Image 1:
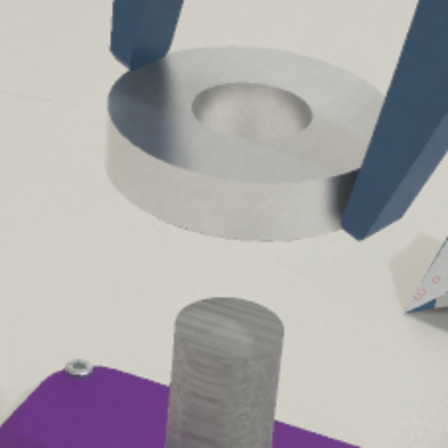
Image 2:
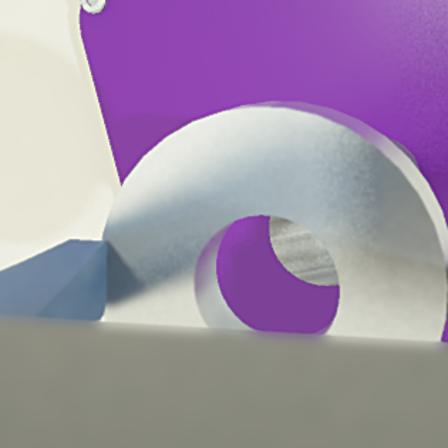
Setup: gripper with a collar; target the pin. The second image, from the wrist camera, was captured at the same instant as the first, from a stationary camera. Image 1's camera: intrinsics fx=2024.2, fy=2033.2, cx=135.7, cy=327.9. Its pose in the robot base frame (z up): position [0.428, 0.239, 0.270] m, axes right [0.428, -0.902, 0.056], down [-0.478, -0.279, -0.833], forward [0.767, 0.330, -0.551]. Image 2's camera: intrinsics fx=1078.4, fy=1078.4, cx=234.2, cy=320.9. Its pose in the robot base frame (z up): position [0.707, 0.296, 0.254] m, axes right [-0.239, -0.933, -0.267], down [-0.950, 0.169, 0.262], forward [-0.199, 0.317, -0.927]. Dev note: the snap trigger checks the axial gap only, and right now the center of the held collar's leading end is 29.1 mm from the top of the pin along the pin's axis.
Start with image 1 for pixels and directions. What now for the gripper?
It's lined up and straight, so slide it straight on.

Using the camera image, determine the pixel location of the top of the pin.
(229,326)

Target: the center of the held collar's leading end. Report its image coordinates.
(246,167)

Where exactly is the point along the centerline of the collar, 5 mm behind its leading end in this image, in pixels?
(249,138)

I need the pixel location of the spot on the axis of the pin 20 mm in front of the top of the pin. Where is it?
(240,218)

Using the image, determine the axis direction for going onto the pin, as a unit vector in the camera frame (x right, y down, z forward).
[-0.06, 0.83, 0.55]

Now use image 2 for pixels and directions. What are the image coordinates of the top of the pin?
(324,230)

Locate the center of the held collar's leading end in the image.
(283,271)

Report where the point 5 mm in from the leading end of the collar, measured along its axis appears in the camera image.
(274,280)

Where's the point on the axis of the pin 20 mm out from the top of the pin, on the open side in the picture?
(296,256)

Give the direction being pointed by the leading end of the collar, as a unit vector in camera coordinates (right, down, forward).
[0.26, -0.26, 0.93]

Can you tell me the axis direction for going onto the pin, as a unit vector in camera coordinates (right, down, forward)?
[0.27, -0.26, 0.93]

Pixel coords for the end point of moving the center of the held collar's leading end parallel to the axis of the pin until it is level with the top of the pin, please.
(325,230)

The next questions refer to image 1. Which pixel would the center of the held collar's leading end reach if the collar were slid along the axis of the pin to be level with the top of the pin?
(230,327)
